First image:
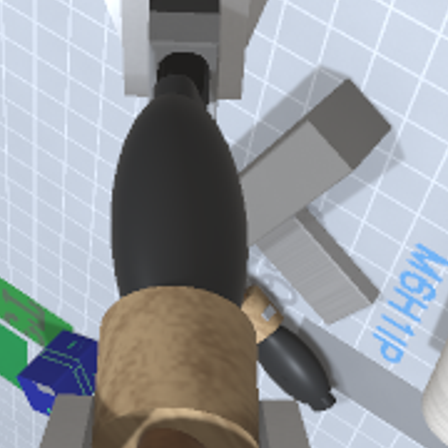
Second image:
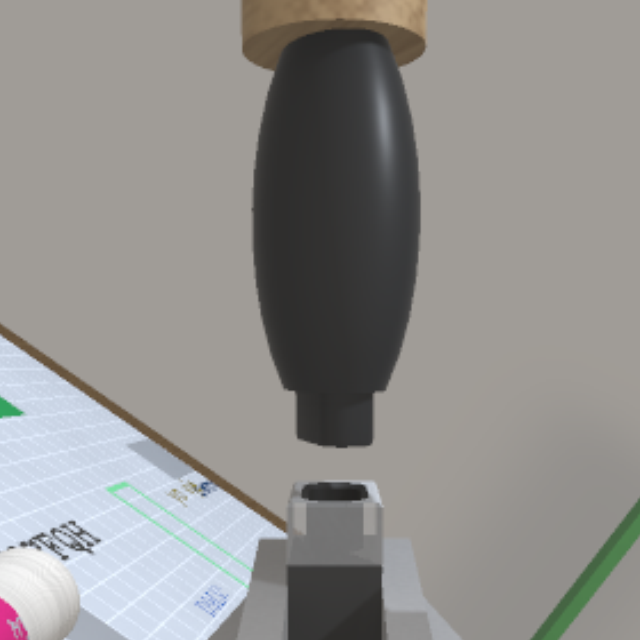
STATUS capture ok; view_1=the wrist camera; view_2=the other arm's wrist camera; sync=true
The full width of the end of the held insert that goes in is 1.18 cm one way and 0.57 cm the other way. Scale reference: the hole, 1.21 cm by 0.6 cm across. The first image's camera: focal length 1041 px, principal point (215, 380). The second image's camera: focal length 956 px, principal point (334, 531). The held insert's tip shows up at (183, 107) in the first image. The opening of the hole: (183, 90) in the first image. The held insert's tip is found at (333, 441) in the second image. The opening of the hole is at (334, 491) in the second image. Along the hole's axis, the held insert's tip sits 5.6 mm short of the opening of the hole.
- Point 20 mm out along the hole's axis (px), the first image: (180, 198)
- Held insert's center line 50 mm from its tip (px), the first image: (176, 430)
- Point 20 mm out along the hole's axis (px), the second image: (334, 300)
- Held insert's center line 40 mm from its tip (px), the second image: (333, 26)
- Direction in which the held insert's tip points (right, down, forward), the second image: [0.00, 0.98, 0.20]
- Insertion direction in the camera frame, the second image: [0.00, 0.98, 0.20]
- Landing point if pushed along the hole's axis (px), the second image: (333, 494)
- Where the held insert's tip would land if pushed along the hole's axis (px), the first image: (184, 78)

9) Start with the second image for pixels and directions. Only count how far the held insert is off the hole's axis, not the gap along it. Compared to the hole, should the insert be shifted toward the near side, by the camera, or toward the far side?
Toward the far side, 2 mm.

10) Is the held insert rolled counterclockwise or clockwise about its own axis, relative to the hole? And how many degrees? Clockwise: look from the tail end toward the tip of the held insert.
Counterclockwise, 22 degrees

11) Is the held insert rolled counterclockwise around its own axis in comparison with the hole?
Yes

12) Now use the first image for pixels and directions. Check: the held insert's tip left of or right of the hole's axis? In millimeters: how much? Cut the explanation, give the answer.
0 mm
